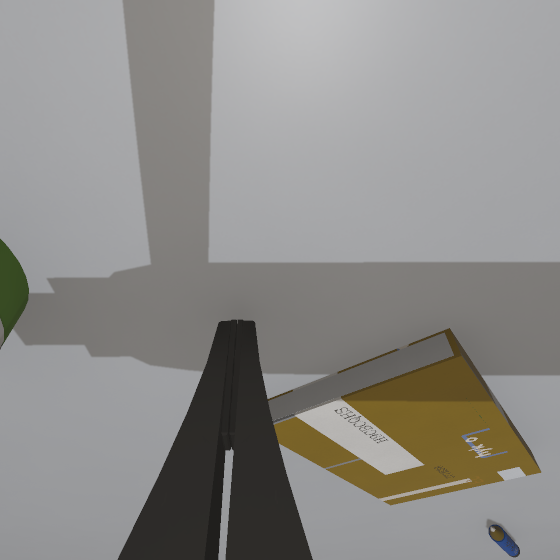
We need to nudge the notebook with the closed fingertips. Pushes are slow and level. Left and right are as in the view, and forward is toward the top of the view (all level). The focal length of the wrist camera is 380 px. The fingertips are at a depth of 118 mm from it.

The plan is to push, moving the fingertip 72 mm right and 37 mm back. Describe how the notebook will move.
It slides, and turns clockwise by about 15° (seen from above).

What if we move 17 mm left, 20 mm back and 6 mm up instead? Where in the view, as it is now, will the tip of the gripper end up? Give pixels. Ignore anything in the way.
(191, 381)

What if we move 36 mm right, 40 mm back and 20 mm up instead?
(348, 444)
